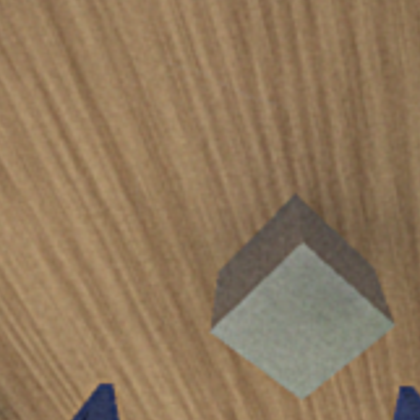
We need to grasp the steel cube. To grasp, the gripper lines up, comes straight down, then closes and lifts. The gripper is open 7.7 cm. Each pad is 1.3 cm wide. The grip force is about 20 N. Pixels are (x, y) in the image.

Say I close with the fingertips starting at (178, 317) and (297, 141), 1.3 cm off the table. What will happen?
It slips out as the fingers close.
